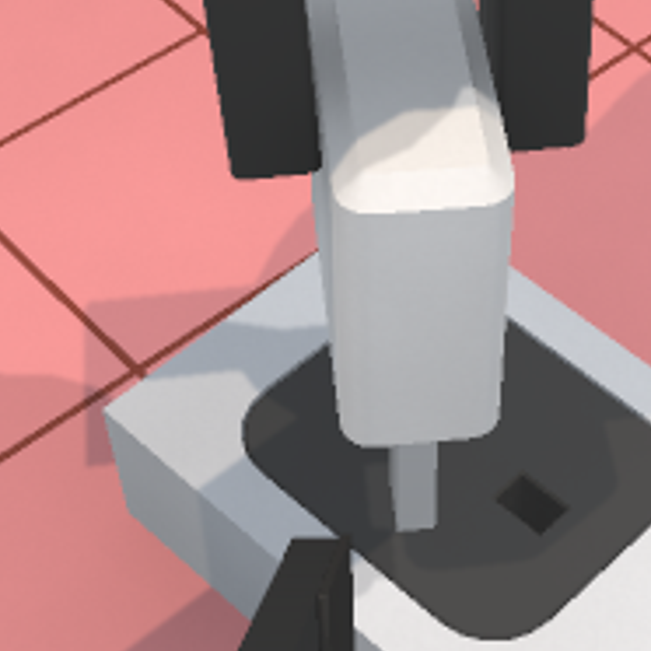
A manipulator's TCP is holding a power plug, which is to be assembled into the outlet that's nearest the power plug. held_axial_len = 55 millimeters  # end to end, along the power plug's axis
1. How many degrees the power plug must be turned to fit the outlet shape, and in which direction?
38° counterclockwise
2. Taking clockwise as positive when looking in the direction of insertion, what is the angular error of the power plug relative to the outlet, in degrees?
38°
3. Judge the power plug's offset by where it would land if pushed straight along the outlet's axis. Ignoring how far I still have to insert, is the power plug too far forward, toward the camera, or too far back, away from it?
It's too far forward.
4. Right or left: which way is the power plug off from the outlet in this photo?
It's off to the left.
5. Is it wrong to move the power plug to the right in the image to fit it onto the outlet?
No
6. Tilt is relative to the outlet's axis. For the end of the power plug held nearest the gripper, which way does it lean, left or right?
right
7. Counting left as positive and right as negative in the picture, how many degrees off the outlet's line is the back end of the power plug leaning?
-2°
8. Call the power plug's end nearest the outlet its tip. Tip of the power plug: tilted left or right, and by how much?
Left by 2°
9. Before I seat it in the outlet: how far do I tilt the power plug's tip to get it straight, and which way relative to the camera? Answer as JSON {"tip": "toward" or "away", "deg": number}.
{"tip": "away", "deg": 3}
